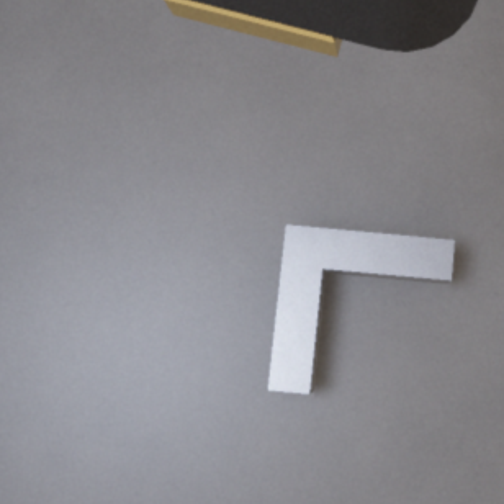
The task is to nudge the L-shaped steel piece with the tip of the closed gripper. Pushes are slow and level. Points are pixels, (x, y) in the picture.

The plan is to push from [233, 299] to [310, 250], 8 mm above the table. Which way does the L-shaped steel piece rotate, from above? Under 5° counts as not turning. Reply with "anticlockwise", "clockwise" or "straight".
clockwise
